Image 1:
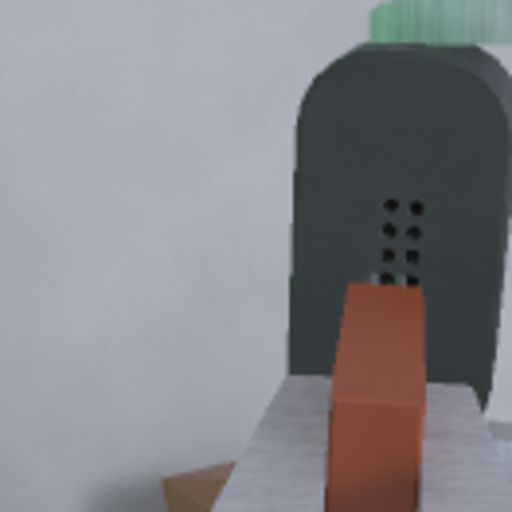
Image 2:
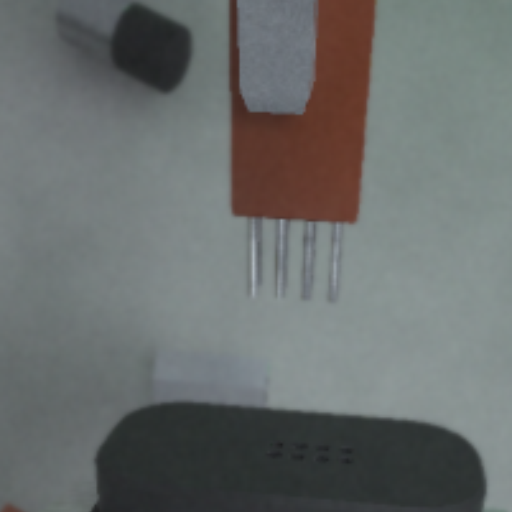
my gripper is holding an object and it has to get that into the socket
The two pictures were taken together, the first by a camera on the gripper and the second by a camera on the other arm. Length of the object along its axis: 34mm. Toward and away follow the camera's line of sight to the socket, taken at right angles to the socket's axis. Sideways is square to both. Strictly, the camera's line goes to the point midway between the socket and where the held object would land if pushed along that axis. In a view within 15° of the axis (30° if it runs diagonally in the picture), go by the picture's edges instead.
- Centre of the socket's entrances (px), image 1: (400,244)
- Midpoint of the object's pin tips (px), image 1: (383,319)
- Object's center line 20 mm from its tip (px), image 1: (377,402)
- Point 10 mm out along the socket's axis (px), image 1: (388,270)
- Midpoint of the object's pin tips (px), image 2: (294,292)
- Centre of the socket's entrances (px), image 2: (310,451)
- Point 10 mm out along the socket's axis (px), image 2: (316,363)
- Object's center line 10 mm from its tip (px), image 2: (298,185)
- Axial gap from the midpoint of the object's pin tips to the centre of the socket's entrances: 17.2 mm
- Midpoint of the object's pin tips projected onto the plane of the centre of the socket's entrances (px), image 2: (286,452)
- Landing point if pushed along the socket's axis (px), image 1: (404,269)

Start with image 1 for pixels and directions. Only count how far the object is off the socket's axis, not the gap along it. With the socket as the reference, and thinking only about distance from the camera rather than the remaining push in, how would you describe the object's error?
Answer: Further from the camera than the target

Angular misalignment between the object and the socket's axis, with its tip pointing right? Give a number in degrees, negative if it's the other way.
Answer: -5.8

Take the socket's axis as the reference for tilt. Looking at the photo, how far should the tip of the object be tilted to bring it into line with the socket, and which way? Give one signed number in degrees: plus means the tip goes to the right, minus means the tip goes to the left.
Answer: 5.8°

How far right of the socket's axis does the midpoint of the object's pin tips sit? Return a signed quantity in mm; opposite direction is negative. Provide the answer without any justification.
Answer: 1.4
